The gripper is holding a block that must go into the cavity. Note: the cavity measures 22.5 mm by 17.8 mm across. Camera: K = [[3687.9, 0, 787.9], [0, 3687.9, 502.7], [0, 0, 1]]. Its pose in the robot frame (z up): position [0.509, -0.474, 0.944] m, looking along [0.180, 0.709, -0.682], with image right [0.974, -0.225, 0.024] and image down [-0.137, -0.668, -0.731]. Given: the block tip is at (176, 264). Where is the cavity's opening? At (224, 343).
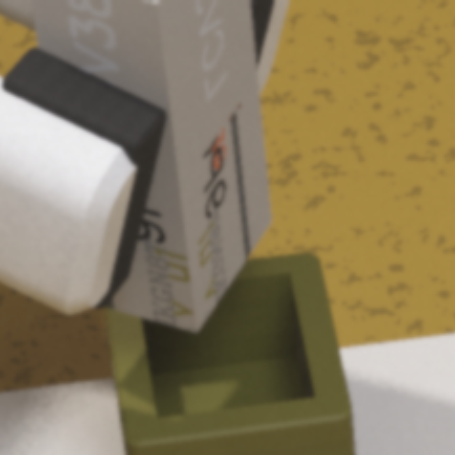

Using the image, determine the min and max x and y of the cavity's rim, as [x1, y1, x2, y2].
[136, 272, 315, 418]

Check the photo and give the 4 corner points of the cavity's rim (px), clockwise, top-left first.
(136, 291), (289, 272), (315, 397), (156, 418)

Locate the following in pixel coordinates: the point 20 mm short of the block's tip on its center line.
(159, 129)

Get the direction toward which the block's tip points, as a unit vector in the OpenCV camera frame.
[-0.03, 0.69, 0.73]

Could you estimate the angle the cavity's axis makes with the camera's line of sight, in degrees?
50

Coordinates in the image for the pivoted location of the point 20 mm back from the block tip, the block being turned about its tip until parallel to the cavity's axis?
(159, 121)

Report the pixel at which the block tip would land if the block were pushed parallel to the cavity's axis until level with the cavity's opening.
(184, 337)

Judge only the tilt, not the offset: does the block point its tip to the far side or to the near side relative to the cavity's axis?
Far side

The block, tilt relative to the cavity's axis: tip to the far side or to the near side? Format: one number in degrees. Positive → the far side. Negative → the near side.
4

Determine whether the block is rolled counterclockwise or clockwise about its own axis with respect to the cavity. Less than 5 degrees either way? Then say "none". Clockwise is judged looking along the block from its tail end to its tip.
Clockwise

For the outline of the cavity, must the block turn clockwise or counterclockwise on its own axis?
Counterclockwise

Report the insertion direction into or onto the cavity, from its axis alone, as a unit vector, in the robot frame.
[0.00, 0.00, -1.00]

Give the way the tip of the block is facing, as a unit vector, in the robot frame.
[0.01, 0.06, -1.00]

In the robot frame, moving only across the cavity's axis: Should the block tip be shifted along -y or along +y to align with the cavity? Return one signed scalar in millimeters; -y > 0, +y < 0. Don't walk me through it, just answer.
2.1

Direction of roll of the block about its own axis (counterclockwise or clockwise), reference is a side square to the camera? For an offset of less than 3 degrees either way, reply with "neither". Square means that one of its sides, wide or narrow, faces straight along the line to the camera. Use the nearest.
Clockwise

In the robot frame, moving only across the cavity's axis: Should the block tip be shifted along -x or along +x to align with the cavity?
+x

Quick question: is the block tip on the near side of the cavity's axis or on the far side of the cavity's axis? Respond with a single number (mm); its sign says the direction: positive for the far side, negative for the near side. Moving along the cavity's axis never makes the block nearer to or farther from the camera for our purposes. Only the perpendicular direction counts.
1.9

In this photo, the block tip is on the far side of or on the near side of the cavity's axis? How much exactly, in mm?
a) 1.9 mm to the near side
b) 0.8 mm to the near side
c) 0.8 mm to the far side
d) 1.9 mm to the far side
d

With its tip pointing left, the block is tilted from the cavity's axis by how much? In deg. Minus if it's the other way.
0
